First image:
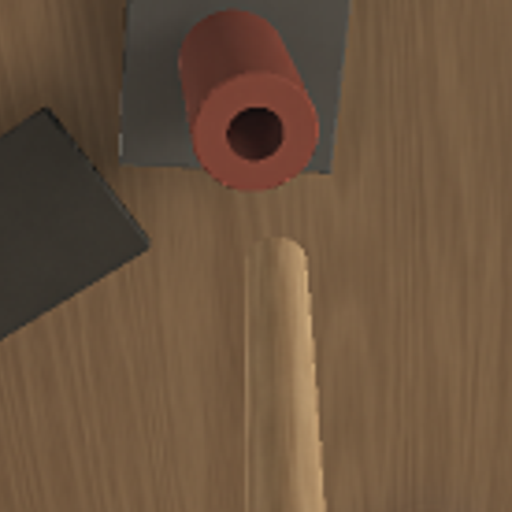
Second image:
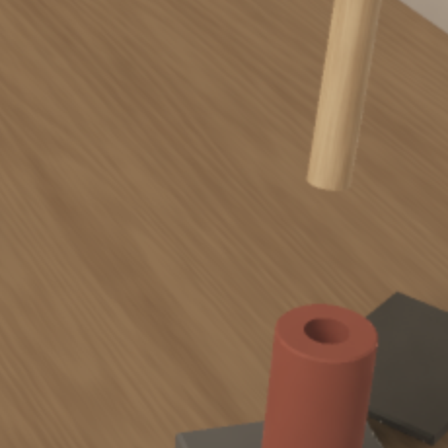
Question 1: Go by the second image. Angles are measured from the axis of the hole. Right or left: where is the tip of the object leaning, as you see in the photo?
left

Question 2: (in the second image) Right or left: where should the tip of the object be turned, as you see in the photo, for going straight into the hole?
right

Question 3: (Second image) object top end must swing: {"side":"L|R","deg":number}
{"side":"L","deg":1.9}

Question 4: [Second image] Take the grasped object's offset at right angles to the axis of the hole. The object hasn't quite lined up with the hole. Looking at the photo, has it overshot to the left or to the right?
It has overshot to the left.

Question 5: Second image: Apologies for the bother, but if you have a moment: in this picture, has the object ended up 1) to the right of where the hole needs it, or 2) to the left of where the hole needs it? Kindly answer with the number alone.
2

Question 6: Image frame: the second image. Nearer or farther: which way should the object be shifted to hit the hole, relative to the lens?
Nearer

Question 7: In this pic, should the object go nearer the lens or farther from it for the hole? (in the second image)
Nearer

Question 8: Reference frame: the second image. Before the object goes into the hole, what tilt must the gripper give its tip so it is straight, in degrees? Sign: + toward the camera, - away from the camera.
-8.1°
